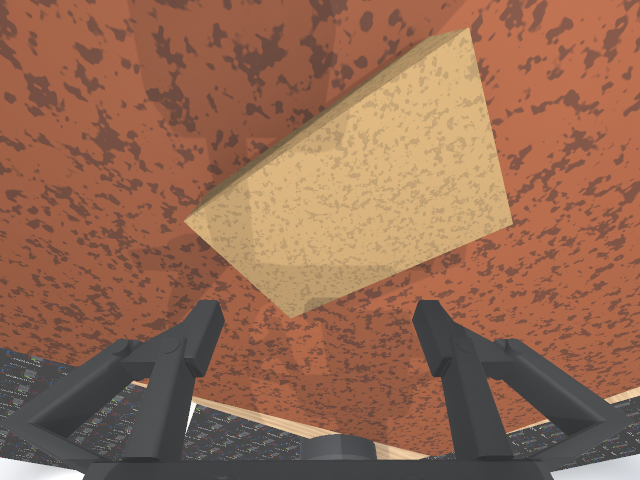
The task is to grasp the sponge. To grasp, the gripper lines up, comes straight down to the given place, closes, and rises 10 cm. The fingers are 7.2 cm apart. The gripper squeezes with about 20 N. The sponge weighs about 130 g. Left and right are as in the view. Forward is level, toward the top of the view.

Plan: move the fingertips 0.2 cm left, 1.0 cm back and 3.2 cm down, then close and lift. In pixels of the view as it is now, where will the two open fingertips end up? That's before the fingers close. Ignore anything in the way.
(242, 272) and (386, 272)

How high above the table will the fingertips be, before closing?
0.9 cm

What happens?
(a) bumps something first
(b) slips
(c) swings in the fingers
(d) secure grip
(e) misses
b
